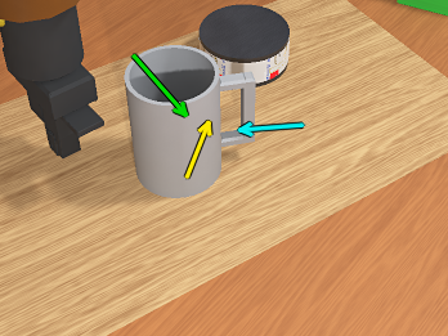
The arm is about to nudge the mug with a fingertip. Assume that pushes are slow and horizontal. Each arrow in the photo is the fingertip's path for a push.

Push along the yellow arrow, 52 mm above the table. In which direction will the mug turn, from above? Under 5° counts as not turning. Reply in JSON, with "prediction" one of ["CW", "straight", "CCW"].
{"prediction": "CCW"}
